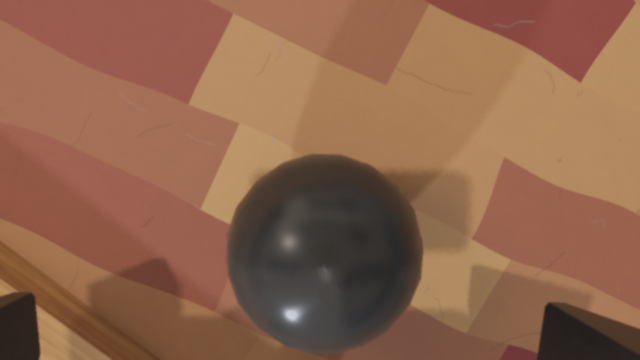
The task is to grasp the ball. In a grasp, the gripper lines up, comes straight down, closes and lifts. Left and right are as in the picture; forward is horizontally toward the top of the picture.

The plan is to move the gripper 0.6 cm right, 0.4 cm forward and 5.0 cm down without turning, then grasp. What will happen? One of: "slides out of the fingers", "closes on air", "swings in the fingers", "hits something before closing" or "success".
success
